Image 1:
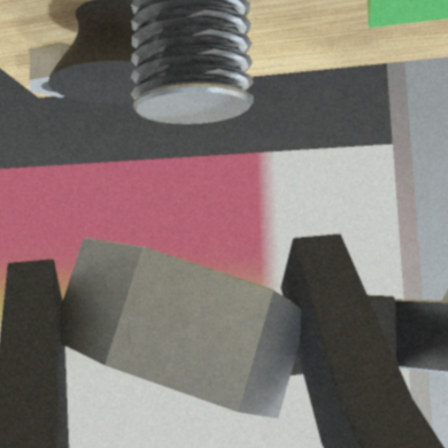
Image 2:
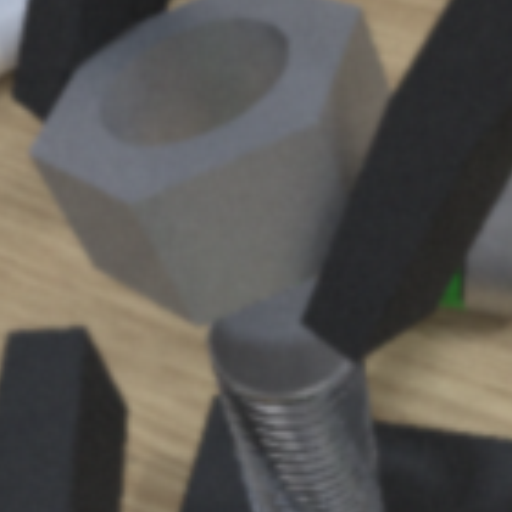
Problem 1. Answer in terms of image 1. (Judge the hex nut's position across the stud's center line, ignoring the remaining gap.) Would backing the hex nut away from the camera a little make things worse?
Yes

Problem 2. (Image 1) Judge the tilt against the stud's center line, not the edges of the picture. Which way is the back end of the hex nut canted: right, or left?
It's canted left.
